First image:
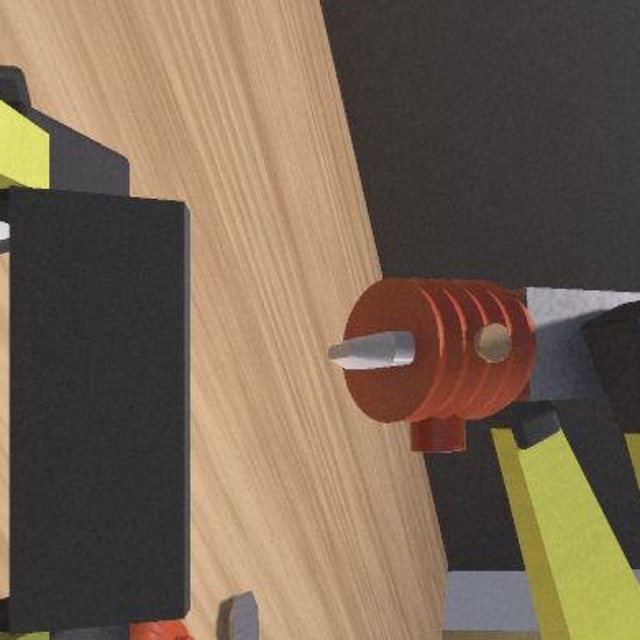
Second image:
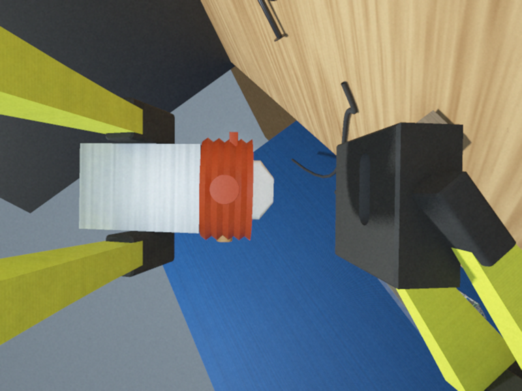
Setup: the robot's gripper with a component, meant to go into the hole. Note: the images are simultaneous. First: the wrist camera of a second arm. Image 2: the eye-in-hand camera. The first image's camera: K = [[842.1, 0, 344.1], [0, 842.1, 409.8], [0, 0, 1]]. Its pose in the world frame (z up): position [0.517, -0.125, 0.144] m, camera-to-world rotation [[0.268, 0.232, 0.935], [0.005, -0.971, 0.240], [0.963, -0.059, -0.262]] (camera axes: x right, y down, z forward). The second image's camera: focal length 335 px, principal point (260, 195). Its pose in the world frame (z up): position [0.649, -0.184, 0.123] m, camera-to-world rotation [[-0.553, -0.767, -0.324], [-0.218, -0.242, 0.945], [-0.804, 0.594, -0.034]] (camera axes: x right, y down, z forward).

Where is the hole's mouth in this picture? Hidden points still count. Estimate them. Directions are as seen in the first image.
(153, 436)
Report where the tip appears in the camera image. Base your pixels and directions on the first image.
(338, 351)
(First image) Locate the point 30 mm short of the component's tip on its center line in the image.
(533, 350)
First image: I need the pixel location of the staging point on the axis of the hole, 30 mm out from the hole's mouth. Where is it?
(383, 433)
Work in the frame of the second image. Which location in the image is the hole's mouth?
(364, 189)
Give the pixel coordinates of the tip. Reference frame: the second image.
(272, 190)
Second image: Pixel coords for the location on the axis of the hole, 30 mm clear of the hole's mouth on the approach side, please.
(255, 188)
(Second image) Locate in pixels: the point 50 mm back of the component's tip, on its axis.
(96, 186)
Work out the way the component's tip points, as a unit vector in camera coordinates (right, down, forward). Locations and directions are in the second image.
[0.99, 0.02, 0.10]
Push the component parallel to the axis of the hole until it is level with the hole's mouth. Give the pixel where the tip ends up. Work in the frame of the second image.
(349, 191)
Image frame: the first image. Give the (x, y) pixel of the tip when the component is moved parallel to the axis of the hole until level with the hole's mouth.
(154, 346)
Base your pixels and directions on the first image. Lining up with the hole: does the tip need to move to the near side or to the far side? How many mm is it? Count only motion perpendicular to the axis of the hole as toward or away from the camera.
far side, 0.3 mm
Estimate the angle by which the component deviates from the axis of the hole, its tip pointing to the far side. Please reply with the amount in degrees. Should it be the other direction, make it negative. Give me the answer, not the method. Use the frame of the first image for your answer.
-1
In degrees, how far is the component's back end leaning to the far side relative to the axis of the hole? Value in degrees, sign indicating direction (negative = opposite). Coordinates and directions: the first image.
1
